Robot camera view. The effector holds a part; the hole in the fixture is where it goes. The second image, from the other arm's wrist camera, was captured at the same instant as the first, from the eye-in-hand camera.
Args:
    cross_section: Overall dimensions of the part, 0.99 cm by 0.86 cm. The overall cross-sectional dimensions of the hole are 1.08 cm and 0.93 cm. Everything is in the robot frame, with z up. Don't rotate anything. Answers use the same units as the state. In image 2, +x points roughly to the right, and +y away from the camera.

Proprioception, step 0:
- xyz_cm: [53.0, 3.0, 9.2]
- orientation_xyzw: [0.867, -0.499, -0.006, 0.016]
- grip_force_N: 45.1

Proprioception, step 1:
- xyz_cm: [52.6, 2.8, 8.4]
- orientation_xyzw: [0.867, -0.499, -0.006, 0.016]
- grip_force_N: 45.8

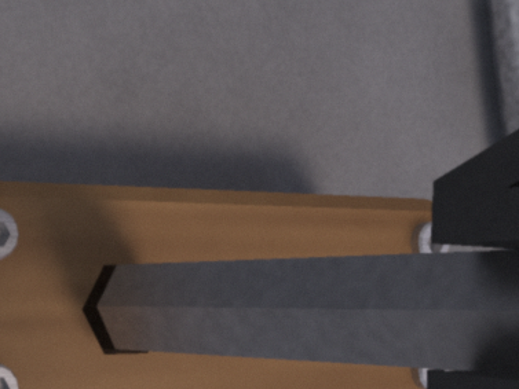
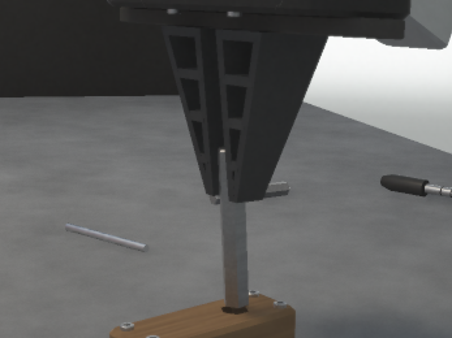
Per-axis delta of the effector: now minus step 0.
[-0.4, -0.2, -0.8]
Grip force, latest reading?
45.8 N
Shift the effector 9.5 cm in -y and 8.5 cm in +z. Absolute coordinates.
[52.6, -6.7, 16.9]
